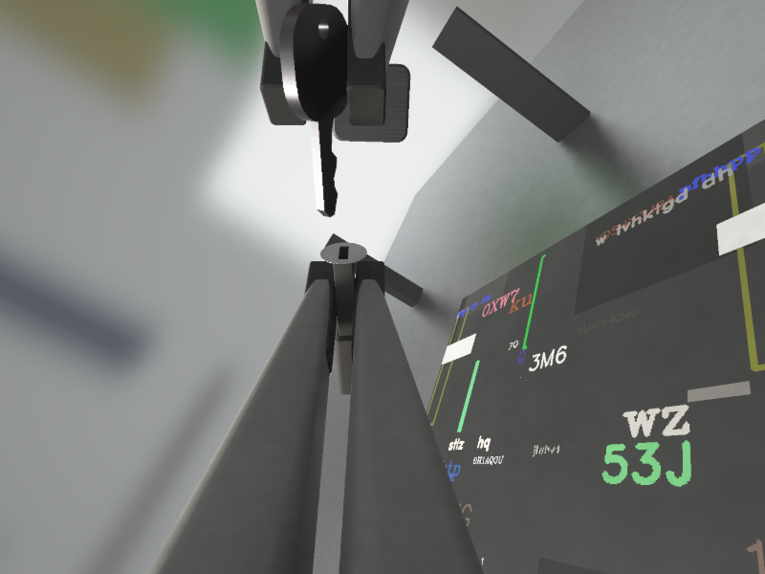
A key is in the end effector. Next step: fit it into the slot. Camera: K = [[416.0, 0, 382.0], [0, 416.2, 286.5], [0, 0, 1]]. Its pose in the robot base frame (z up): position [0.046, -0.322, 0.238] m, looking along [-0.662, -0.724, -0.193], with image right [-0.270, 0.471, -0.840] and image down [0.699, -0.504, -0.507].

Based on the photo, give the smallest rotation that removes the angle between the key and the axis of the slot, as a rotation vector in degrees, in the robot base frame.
[1, 0, 0]

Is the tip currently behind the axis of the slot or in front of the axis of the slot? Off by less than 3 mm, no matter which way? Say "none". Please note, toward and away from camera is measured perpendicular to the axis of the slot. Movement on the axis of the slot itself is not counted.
none

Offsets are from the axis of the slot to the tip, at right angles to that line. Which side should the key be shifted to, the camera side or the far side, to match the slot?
The camera side, 1.2 mm.

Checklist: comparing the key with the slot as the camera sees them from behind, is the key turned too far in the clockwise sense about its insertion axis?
Yes

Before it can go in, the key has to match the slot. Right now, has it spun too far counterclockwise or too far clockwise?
clockwise

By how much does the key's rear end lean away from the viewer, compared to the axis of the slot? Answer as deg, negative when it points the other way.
-0.4

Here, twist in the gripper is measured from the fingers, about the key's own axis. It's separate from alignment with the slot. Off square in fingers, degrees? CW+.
+28.5°

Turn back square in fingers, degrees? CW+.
-28.5°

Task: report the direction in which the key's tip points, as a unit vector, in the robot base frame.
[0.24, -0.82, -0.52]

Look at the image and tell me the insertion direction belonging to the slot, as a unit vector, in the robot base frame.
[0.24, -0.81, -0.54]

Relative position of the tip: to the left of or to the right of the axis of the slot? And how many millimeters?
3.5 mm left

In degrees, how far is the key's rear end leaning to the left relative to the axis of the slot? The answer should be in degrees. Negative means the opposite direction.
-1.0

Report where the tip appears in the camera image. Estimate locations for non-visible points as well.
[328, 215]

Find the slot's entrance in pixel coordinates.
[343, 252]

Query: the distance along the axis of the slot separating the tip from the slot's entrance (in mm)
11.6

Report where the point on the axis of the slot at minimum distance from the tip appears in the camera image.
[341, 216]

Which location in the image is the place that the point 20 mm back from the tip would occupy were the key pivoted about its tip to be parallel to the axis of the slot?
[323, 142]

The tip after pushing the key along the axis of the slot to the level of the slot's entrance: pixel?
[331, 251]
